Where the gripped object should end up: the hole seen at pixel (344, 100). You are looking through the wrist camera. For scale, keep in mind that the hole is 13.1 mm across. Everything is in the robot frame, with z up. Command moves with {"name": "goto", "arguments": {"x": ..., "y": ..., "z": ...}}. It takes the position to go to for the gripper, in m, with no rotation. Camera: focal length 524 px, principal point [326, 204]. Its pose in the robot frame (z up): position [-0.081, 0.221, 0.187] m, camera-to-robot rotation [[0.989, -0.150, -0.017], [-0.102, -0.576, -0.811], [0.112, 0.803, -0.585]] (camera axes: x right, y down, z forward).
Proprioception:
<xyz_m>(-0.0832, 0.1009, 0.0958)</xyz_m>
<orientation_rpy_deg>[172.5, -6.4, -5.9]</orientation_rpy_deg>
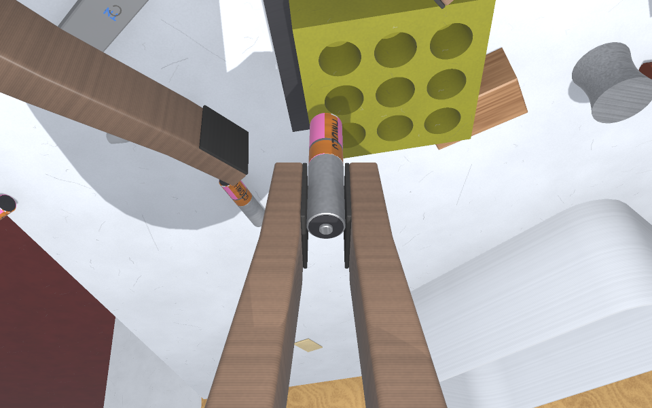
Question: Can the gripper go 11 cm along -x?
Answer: {"name": "goto", "arguments": {"x": -0.1932, "y": 0.1009, "z": 0.0958}}
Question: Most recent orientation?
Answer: [172.5, -6.4, -5.9]
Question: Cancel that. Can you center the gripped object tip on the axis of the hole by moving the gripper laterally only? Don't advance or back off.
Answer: {"name": "goto", "arguments": {"x": -0.0761, "y": 0.1037, "z": 0.0958}}
